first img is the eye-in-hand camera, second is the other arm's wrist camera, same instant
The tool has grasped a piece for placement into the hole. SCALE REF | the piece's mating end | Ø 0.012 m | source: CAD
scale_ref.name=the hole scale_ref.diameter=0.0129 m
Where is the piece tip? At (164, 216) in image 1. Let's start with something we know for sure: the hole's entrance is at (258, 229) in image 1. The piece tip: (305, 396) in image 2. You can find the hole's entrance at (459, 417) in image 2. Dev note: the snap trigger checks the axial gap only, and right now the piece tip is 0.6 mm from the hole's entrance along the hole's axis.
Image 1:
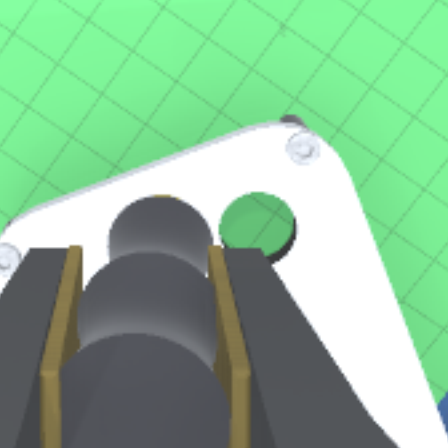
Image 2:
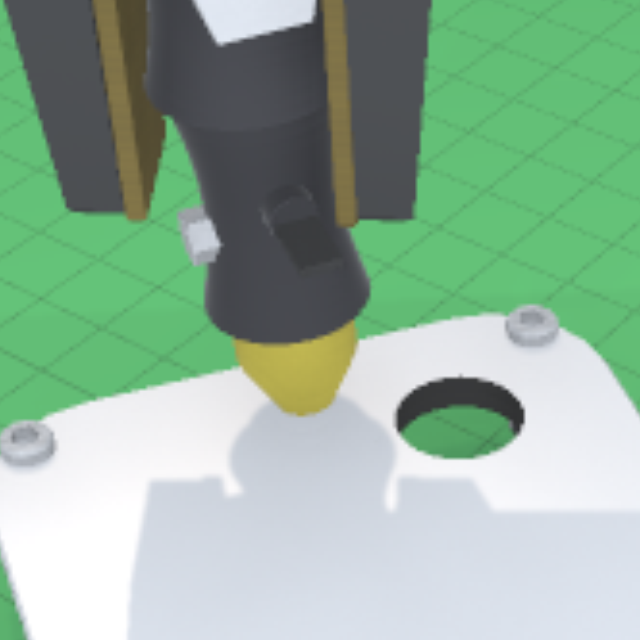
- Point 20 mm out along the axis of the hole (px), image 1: (274, 283)
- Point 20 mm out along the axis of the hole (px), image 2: (452, 245)
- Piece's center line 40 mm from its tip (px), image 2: (240, 21)
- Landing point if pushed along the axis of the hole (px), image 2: (306, 401)
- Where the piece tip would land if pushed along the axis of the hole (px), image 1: (164, 215)
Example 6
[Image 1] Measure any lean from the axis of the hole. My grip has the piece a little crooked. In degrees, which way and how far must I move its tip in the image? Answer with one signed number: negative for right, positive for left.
3°
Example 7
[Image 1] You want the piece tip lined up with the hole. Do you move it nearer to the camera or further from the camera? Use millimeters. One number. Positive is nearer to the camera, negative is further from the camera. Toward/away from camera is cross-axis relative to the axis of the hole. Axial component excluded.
-4.8
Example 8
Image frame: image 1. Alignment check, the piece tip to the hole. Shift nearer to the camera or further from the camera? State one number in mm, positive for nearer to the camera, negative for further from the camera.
-4.8
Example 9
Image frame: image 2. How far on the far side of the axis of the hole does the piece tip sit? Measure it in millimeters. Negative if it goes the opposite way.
3.9
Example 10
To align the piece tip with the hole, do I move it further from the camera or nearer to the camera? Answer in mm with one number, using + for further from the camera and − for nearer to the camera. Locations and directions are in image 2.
-3.9
